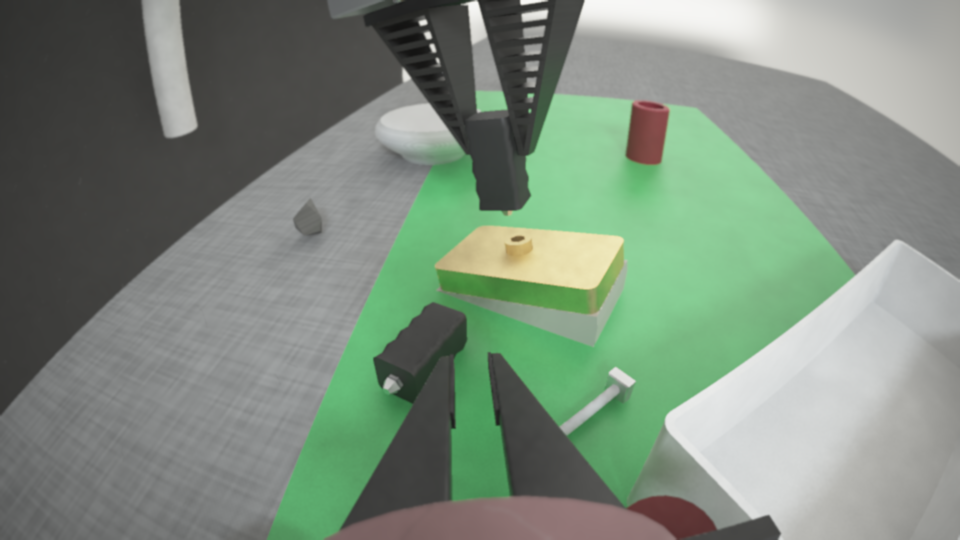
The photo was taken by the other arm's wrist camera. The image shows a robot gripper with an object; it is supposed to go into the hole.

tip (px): [507, 214]
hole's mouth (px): [517, 238]
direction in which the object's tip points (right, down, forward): [0.16, 0.86, 0.48]
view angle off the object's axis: 67 deg
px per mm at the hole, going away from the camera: 0.9
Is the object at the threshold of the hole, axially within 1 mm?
no
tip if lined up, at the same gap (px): [511, 201]
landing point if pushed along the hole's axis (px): [513, 253]
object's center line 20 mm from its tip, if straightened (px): [499, 170]
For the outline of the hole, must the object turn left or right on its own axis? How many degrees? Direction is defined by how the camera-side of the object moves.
Unclear from this view: probably between 29 deg left and 0 deg. I'd look again from closer, or from another side.
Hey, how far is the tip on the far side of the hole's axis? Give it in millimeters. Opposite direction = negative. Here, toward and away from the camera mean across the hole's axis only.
-14.1
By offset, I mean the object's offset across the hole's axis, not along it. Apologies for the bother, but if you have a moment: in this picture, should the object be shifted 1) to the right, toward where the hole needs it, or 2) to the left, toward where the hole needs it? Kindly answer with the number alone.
1
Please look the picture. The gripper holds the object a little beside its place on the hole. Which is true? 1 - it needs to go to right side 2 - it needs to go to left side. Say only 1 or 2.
1
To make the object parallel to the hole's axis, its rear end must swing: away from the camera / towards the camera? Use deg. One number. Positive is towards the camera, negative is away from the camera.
0
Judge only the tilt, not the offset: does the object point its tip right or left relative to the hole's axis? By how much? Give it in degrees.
1 deg left
